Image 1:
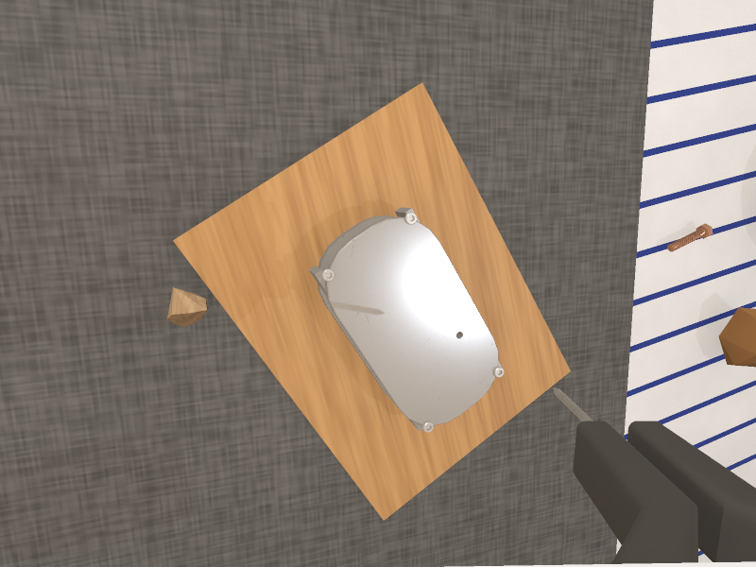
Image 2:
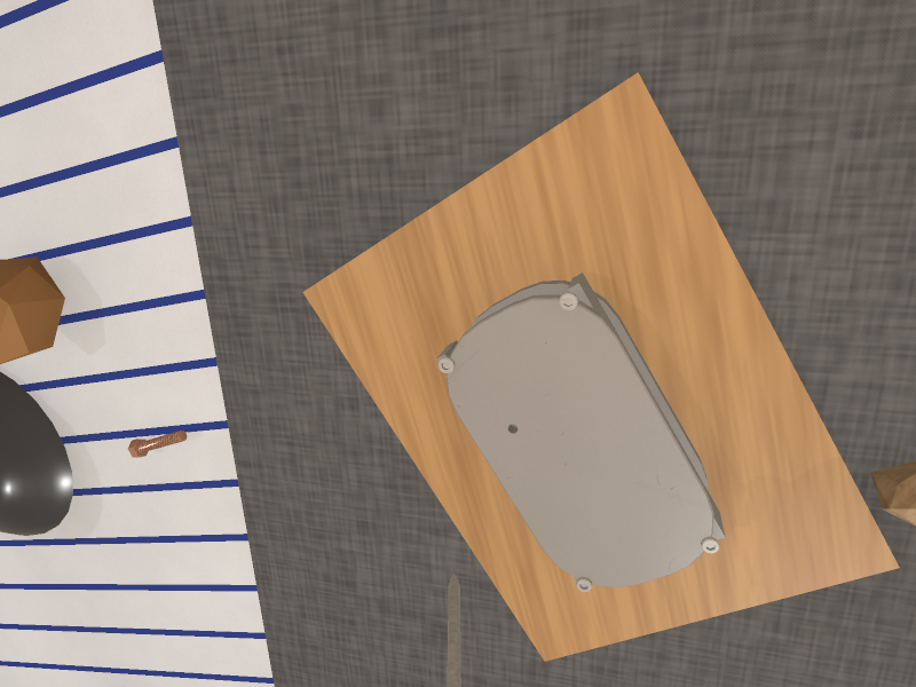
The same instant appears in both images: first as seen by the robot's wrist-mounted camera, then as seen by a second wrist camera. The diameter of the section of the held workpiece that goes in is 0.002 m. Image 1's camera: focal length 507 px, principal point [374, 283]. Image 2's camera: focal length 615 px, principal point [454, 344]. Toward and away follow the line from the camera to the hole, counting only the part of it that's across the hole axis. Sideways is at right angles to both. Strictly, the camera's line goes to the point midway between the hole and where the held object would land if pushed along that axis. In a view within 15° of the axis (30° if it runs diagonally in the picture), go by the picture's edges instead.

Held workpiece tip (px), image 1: [553, 388]
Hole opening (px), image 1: [459, 335]
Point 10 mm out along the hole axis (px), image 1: [472, 342]
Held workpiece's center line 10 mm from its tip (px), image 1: [568, 402]
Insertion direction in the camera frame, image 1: [-0.30, -0.16, 0.94]
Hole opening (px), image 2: [512, 429]
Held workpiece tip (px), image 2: [454, 574]
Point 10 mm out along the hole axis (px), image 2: [505, 447]
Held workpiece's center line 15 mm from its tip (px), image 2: [454, 640]
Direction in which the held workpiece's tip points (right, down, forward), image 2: [0.00, -0.34, 0.94]
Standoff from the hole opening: 56.9 mm
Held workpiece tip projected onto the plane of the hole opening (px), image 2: [512, 429]
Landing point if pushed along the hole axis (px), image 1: [459, 335]

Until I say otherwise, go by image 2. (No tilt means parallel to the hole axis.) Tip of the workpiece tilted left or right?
Left

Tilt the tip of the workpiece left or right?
Right

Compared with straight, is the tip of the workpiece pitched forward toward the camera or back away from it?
The tip is pitched back away from the camera.

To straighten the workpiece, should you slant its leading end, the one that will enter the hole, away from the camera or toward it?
toward
